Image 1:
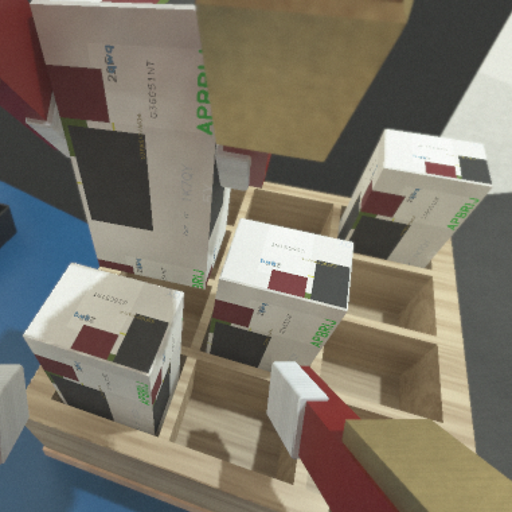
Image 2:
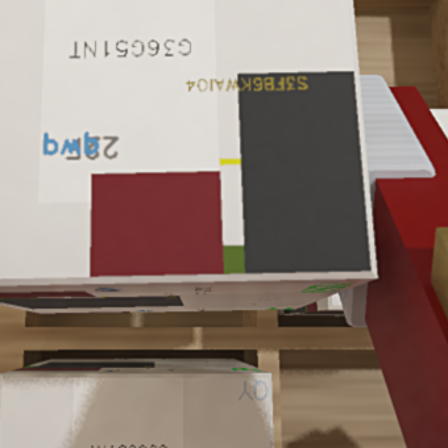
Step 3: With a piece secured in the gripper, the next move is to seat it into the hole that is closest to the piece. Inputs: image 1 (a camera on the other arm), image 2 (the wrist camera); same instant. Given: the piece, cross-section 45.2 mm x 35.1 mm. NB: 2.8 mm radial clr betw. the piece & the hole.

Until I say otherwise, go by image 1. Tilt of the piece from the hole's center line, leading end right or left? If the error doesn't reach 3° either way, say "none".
none

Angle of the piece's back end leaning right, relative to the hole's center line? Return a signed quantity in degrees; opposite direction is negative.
-2

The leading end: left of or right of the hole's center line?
right

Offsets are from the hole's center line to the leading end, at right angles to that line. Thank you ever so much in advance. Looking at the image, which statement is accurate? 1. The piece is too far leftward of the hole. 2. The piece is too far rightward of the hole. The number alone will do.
2

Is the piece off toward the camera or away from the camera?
toward the camera

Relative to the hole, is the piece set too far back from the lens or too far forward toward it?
Too far forward toward the lens, 2.2 mm.

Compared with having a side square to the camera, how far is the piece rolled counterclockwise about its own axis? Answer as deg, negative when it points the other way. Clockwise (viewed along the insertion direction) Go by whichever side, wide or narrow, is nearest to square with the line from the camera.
-21

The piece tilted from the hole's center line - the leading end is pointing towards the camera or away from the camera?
towards
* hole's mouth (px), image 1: x=155, y=302
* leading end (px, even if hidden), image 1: x=164, y=249
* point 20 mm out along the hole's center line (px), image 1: x=154, y=277
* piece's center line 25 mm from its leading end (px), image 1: x=161, y=199
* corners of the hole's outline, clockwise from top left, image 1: x=125, y=263, x=212, y=286, x=190, y=348, x=94, y=319
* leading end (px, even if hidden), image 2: x=168, y=212
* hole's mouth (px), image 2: x=142, y=231
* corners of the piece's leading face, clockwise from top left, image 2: x=54, y=125, x=281, y=120, x=292, y=305, x=48, y=310
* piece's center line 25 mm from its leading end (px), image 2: x=163, y=192
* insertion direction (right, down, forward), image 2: [-0.03, 0.35, 0.94]
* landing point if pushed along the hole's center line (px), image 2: x=166, y=232
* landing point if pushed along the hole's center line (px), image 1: x=164, y=305

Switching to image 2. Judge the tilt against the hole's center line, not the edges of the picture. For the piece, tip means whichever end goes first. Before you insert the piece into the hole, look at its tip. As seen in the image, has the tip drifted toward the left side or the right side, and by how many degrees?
The right side, 3 degrees

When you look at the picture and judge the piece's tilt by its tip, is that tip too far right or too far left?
The tip is too far right.
